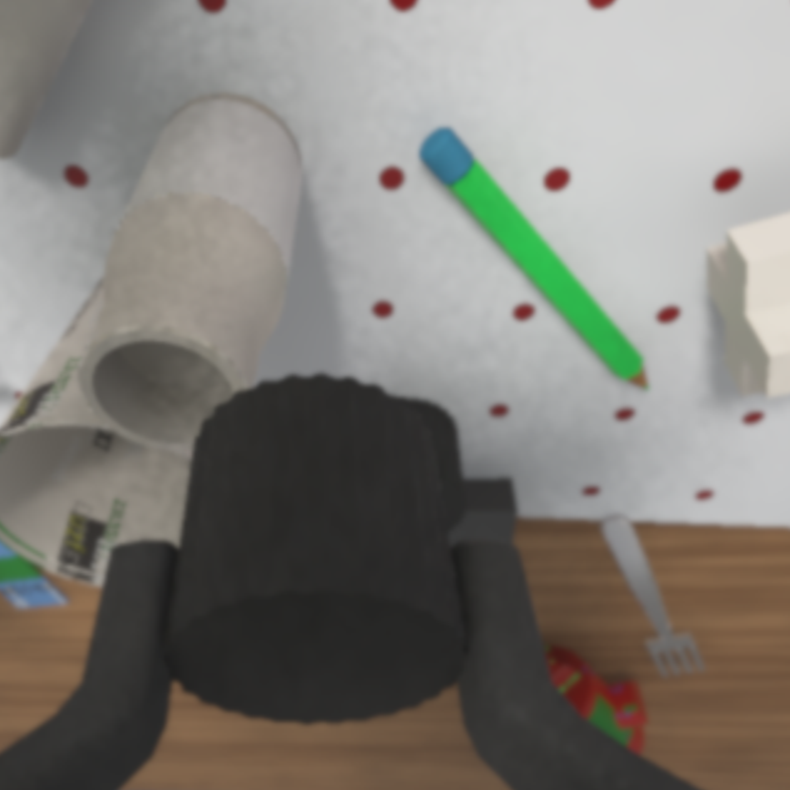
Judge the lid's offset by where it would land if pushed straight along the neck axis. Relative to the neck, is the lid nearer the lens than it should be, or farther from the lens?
Nearer
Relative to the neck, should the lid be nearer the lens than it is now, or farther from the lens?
Farther
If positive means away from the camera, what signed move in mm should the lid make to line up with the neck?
+7 mm
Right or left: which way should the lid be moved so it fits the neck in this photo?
left
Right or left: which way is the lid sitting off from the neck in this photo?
right
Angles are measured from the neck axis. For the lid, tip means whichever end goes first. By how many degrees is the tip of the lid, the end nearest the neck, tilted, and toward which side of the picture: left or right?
4° to the left
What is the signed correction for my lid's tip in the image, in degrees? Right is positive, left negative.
4°
